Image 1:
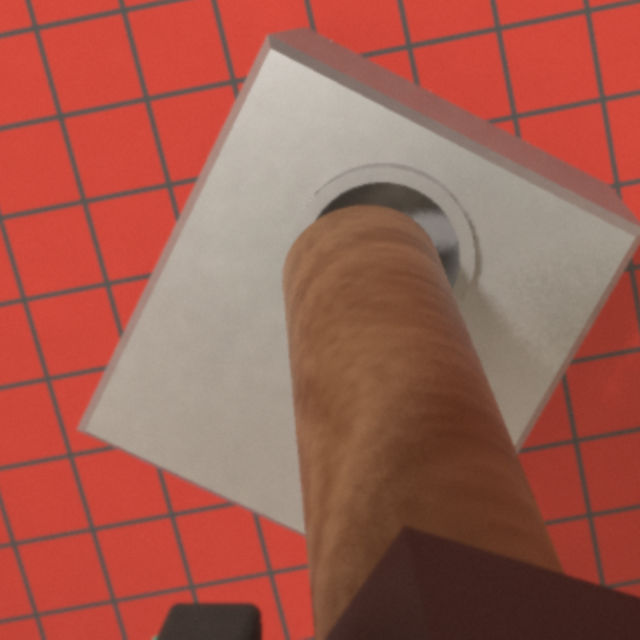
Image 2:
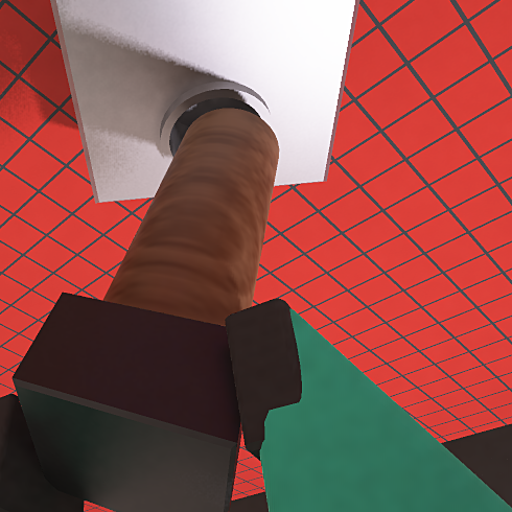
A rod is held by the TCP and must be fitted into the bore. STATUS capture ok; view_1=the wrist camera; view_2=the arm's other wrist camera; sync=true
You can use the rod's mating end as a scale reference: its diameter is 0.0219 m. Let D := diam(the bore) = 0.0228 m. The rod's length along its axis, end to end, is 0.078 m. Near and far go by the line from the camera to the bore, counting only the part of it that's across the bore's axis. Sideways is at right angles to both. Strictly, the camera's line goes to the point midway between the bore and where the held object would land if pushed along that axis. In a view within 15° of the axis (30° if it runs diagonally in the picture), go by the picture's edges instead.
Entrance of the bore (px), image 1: (383, 257)
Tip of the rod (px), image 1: (361, 275)
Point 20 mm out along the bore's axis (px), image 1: (371, 300)
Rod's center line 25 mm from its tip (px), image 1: (388, 384)
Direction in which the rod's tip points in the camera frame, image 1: [-0.21, -0.41, 0.89]
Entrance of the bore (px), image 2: (216, 139)
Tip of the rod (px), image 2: (229, 152)
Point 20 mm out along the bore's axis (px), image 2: (227, 191)
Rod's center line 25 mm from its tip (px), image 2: (208, 214)
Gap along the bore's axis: 7.8 mm
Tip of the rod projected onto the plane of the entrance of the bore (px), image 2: (224, 133)
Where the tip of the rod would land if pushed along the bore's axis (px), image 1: (366, 259)

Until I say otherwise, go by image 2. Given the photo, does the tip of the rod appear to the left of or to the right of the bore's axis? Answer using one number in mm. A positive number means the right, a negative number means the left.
2.2

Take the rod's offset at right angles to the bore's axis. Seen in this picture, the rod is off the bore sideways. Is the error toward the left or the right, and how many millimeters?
Toward the right, 2.2 mm

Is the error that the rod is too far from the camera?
No

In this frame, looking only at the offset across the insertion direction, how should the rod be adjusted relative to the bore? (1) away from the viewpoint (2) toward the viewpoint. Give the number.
1

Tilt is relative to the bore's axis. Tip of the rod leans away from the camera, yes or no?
Yes

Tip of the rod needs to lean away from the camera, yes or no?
No

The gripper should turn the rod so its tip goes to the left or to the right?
So the tip goes to the left.

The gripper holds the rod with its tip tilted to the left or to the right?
The tip is tilted to the right.

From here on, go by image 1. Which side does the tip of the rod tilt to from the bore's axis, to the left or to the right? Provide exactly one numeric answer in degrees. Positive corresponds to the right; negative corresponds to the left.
-16

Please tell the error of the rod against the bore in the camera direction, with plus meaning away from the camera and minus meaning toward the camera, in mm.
+1.0 mm
